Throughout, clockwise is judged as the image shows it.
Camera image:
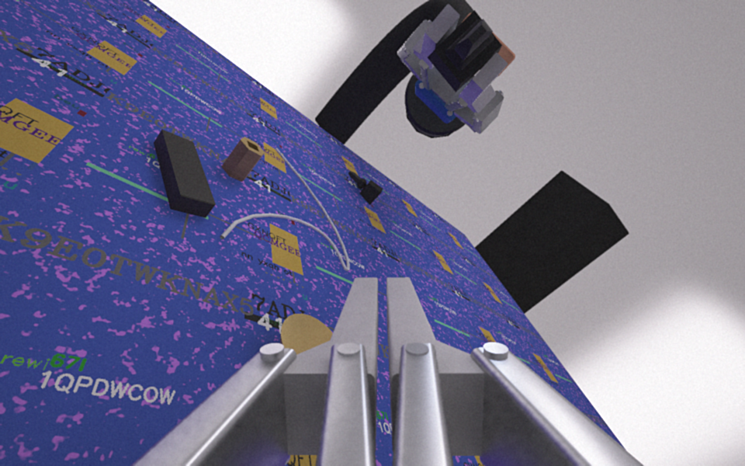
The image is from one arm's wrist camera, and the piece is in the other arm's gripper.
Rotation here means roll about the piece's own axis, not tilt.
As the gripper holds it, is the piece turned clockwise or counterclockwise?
Clockwise
